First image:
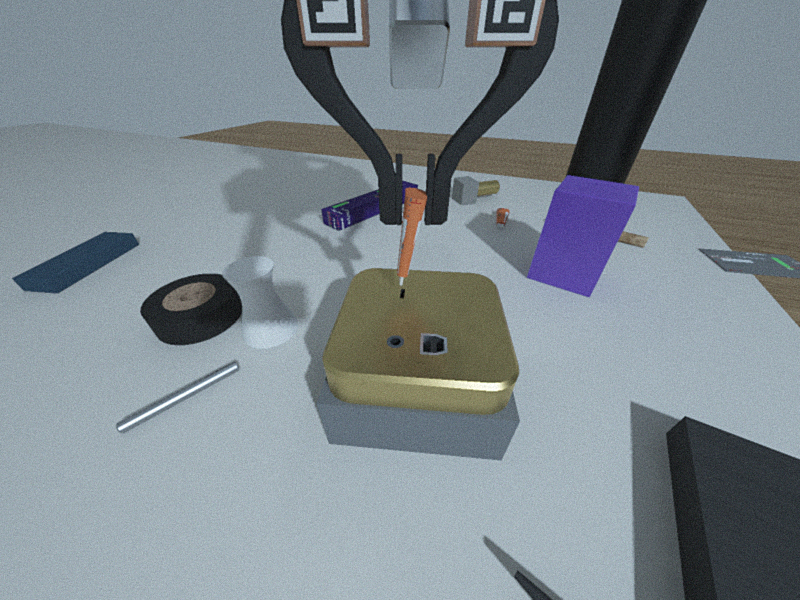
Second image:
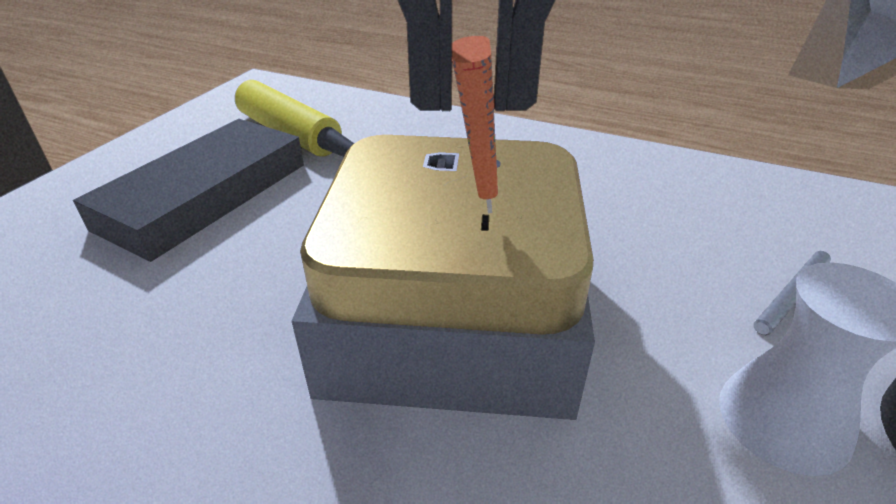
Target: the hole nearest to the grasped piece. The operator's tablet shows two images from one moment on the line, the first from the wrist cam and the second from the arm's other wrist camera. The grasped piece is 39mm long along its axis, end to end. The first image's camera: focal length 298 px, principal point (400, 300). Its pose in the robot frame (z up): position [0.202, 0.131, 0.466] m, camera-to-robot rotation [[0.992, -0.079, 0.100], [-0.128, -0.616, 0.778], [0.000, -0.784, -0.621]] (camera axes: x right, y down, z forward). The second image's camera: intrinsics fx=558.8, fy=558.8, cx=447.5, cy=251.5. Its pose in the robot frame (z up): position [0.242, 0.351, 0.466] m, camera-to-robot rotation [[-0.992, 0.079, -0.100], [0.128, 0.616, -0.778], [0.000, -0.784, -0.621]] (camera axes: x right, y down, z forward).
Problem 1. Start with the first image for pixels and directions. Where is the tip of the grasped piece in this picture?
(400, 281)
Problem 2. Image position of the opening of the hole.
(402, 293)
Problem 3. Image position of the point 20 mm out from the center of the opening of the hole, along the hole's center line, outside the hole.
(402, 255)
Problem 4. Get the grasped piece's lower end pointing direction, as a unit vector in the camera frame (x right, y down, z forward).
[-0.14, 0.80, 0.58]
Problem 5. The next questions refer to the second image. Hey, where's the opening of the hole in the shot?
(485, 222)
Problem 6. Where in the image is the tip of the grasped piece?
(489, 205)
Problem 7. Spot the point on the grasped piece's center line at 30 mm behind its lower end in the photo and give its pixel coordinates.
(475, 90)
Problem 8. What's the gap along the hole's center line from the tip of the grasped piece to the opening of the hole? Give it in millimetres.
6 mm
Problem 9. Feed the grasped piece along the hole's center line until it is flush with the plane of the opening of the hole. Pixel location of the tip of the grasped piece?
(488, 225)
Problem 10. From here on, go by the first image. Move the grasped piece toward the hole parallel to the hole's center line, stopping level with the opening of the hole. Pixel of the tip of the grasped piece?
(400, 292)
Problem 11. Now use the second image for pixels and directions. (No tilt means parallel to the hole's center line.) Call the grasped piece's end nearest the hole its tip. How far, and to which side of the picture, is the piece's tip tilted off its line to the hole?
8° to the right
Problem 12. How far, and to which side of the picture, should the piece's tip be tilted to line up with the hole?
8° to the left
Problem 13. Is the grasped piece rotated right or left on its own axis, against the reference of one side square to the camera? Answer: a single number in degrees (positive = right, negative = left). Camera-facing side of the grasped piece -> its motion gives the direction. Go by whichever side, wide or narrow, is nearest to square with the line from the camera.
-1
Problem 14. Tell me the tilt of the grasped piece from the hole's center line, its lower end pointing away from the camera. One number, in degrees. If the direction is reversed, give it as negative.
3
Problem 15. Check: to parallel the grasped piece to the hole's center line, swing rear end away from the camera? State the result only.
yes
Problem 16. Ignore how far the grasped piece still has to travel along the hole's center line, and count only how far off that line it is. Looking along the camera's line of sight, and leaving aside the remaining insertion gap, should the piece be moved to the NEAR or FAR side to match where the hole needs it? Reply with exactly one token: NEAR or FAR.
FAR
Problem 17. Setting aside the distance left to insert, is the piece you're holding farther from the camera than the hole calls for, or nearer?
Nearer
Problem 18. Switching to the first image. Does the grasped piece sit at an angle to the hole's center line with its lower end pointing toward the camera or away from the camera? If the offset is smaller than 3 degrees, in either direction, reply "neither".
neither
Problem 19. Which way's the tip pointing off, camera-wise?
Toward the camera.
